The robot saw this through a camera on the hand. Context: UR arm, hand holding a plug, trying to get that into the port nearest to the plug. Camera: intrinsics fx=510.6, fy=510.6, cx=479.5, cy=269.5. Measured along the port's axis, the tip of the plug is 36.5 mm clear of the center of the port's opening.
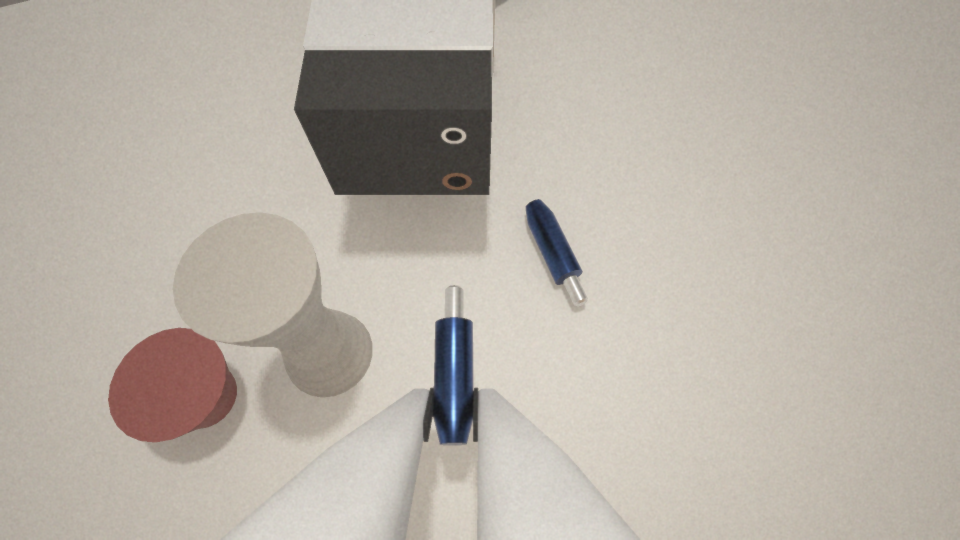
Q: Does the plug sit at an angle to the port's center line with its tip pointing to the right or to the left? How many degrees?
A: 0.9° left

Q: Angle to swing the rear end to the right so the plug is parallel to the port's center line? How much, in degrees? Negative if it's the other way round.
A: -0.9

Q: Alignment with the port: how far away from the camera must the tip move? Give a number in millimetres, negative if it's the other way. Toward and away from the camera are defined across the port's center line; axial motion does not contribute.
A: -1.1

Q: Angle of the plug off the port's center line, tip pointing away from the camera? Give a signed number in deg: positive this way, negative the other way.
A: 0.0

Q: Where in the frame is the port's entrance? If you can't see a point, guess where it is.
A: [457, 181]

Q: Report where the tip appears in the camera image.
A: [454, 287]

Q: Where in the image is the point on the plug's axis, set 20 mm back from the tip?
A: [453, 353]

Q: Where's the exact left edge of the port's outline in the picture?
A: [447, 181]

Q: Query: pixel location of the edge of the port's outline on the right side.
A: [466, 181]

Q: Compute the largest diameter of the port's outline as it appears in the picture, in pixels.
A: 19

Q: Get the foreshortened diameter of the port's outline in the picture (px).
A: 11

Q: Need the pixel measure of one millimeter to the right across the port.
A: 3.1

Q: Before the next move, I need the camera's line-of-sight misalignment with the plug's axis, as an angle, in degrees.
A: 68.0

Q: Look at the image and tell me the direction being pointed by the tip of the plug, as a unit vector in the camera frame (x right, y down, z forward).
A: [-0.02, -0.91, 0.41]

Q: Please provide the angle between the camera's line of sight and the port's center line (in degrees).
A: 56.3

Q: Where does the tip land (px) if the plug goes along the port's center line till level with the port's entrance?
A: [456, 183]

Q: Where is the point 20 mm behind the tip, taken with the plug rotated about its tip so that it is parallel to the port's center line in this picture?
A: [452, 353]

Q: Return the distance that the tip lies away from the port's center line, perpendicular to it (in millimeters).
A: 1.1
